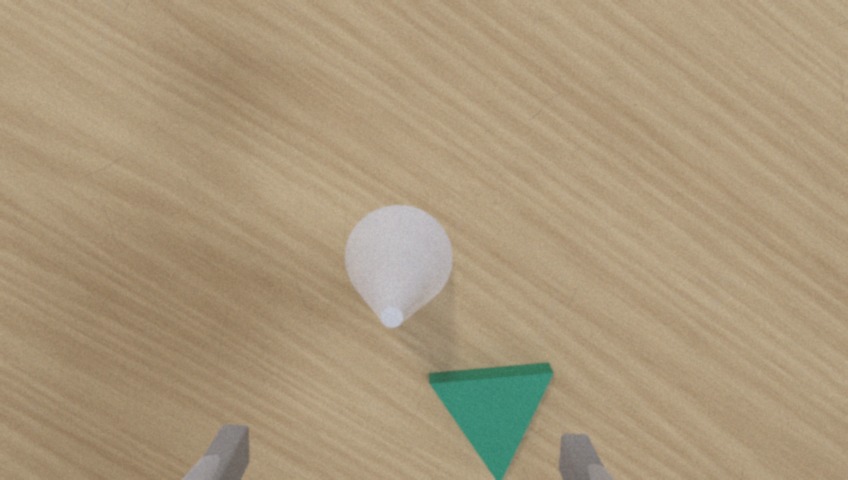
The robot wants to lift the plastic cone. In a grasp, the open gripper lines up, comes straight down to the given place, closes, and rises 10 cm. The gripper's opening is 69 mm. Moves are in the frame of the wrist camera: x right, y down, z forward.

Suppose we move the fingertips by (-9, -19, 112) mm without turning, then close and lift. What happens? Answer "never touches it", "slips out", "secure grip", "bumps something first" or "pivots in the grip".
secure grip
